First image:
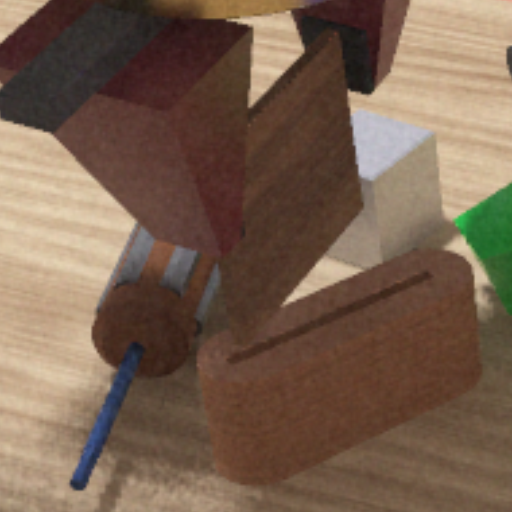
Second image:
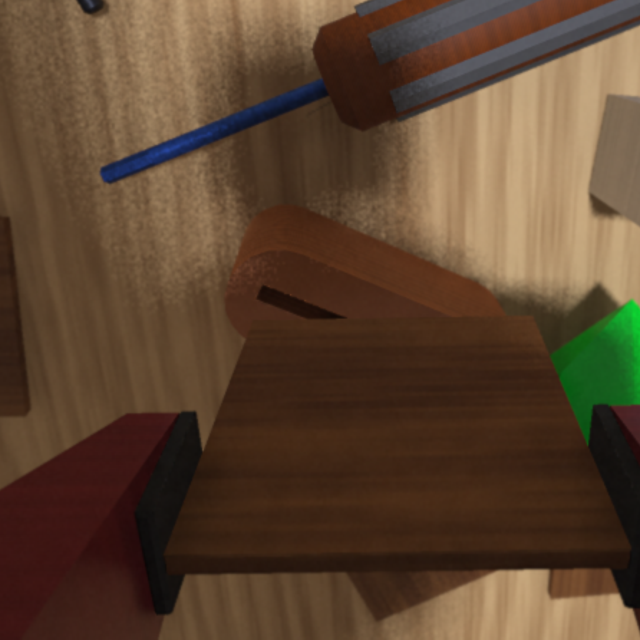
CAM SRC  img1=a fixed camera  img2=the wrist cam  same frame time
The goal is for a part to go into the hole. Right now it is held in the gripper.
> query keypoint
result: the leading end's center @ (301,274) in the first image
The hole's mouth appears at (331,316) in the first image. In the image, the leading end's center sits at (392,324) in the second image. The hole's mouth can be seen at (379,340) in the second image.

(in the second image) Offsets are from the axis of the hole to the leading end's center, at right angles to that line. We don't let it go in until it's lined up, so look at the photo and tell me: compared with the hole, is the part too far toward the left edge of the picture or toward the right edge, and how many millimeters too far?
Toward the right edge, 2.8 mm
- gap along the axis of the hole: 7.6 mm
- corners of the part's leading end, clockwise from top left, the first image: (352,205), (363,208), (245,348), (233,345)
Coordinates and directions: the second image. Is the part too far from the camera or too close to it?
Too close to the camera, by 6.8 mm.
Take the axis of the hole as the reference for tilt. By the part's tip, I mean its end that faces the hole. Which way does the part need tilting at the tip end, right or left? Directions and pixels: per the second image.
Left
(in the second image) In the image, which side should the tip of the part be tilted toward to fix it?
Left
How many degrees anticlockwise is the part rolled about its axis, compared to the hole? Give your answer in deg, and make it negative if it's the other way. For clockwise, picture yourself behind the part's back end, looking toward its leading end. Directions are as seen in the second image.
28
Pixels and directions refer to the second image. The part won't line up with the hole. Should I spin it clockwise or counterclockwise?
Spin it 28° clockwise.
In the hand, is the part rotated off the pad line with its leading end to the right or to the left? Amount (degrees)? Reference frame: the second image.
0°
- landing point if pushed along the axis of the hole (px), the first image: (305,304)
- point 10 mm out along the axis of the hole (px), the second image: (384,369)
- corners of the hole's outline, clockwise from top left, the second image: (262,285), (493,377), (485,390), (255,299)
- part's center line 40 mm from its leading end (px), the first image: (275,120)
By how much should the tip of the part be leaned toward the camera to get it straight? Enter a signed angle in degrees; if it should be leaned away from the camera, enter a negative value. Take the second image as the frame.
-2°
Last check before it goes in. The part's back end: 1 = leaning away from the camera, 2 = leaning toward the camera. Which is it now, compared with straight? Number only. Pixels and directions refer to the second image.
1
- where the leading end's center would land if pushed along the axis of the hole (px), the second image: (388,304)
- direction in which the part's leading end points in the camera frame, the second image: [0.00, -0.35, 0.94]
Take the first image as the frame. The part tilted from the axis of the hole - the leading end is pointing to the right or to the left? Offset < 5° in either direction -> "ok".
ok
